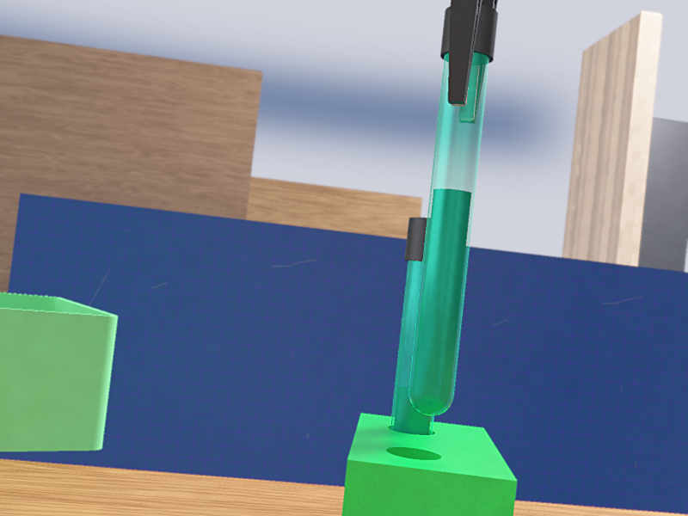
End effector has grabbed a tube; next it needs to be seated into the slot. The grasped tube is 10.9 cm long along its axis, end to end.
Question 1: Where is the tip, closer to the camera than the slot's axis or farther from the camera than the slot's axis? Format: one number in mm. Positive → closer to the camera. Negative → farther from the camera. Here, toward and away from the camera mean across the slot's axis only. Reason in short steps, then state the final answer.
Tip at [428, 414], slot at [413, 453]
Gap along the axis ≈ 7.1 mm
Pushed straight in, it lands at [426, 441]
Its miss has a component of 13.5 px farther from the camera
Scale that way ≈ 0.73 px/mm
Offset = 13.5 / 0.73 = 18.5 mm
=> -18.5

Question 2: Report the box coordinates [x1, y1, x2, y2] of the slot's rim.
[386, 447, 441, 460]

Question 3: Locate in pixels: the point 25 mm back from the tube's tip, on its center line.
[438, 322]

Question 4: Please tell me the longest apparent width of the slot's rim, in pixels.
56

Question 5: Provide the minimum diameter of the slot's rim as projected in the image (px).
11

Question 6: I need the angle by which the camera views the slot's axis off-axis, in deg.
79

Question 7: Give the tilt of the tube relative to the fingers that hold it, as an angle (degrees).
1

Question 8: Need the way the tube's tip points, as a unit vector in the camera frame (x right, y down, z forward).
[-0.11, 0.99, -0.03]

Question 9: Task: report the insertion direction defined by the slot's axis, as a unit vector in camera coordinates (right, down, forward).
[-0.11, 0.99, -0.03]
